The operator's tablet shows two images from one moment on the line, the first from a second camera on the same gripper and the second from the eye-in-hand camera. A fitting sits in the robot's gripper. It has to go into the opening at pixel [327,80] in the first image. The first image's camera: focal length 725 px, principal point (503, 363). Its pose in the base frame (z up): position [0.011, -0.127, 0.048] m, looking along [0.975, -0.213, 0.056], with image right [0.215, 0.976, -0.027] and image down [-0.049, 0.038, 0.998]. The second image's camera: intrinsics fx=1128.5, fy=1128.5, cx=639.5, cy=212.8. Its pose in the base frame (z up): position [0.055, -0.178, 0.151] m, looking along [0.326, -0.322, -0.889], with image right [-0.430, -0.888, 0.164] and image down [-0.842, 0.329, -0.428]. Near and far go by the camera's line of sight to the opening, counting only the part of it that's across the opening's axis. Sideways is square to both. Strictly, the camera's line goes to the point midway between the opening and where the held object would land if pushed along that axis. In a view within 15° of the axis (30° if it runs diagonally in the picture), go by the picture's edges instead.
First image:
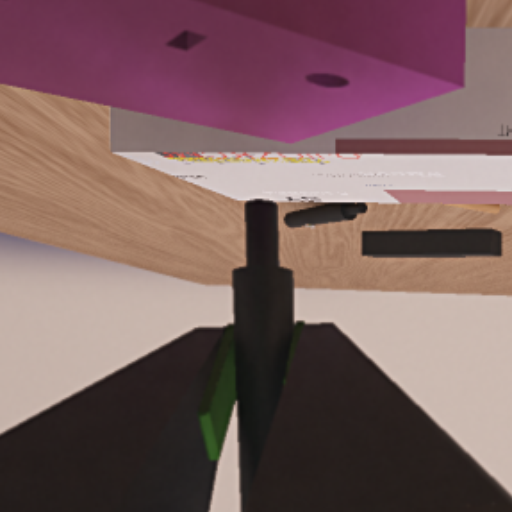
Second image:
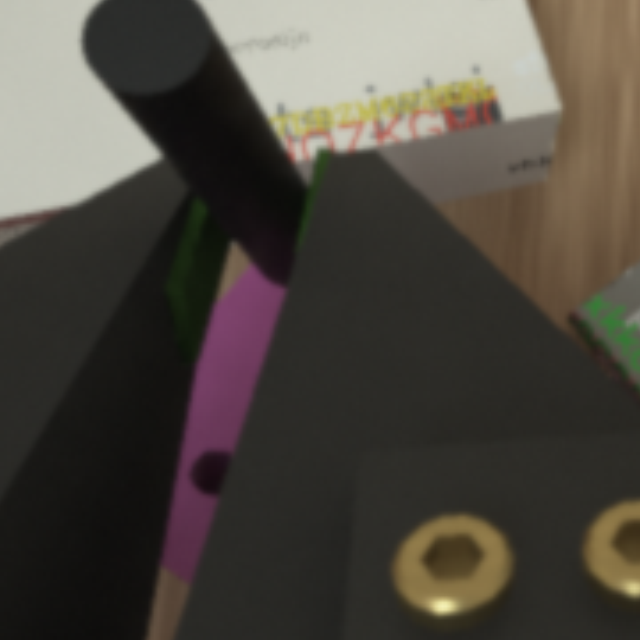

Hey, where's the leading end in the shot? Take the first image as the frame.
(261, 203)
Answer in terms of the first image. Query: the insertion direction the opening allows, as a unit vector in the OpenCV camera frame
[0.03, -1.00, -0.06]
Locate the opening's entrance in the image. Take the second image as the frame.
(214, 471)
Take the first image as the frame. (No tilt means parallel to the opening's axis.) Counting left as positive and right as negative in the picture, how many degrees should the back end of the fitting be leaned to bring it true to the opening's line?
2°
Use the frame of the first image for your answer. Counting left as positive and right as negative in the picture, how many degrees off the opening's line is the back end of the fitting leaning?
-2°
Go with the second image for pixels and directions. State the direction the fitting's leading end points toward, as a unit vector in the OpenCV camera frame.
[-0.12, 0.28, 0.95]
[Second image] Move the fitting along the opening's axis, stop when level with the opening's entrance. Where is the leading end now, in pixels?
(321, 309)
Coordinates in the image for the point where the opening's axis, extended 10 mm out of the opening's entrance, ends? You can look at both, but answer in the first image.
(326, 166)
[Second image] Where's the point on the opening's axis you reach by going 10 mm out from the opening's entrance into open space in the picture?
(197, 449)
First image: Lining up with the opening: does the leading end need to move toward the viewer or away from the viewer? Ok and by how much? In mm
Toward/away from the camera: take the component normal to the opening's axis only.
Toward, 20 mm
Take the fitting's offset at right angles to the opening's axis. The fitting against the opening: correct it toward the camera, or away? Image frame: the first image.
toward the camera
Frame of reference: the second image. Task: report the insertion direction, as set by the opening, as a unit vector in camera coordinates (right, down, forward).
[-0.16, 0.43, 0.89]
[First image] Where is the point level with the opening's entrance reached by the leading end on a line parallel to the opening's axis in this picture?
(261, 117)
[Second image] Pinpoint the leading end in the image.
(311, 270)
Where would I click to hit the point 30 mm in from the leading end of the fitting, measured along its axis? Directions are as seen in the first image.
(267, 414)
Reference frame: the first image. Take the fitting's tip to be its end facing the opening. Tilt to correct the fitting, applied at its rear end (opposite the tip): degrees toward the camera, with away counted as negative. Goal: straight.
-10°
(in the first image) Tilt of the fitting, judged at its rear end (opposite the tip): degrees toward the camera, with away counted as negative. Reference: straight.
10°
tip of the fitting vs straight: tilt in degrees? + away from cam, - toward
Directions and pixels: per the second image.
+7°
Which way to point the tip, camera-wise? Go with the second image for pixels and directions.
Toward the camera.
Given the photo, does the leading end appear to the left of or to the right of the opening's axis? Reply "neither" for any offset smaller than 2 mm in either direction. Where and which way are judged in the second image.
Right
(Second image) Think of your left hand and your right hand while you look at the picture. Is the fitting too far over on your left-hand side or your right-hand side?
It's too far over on the right-hand side.
